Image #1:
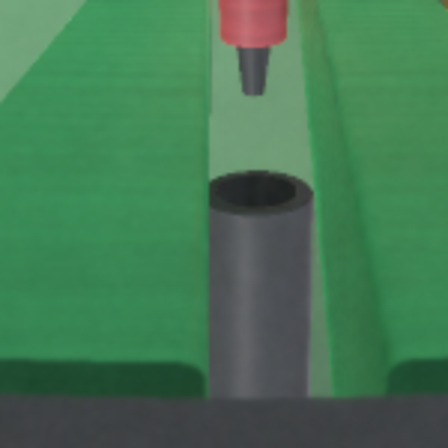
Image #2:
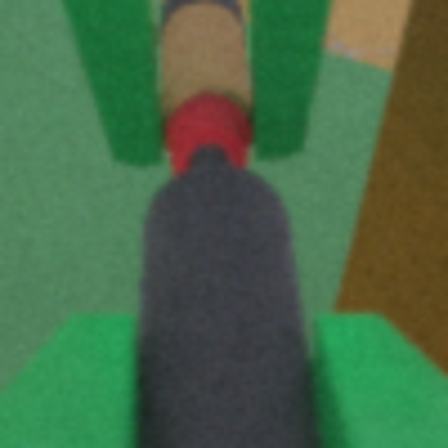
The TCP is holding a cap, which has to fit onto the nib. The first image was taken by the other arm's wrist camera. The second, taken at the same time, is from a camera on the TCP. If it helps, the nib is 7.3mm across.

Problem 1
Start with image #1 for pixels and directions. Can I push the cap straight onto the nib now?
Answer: Yes. It's lined up and straight, so guide it straight on.
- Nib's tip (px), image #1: [253, 92]
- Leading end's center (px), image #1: [256, 190]
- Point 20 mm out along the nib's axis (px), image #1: [254, 270]
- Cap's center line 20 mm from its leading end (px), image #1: [256, 357]
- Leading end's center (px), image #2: [216, 232]
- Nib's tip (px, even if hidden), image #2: [210, 185]
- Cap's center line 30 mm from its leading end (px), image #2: [225, 392]
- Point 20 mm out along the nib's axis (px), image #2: [215, 274]
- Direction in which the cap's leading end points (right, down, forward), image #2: [-0.01, -0.34, 0.94]
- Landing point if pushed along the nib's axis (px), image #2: [213, 186]
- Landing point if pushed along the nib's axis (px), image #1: [256, 92]
